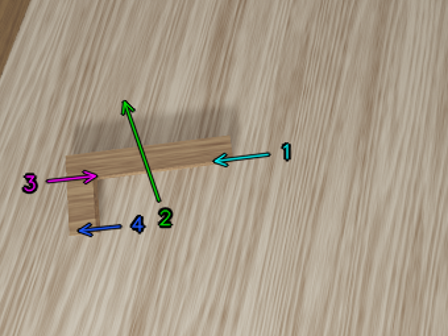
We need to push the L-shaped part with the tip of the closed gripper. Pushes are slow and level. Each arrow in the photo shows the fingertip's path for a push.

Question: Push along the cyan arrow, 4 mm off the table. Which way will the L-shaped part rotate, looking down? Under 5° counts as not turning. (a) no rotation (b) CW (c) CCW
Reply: a

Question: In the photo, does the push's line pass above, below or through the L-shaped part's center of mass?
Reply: Through it
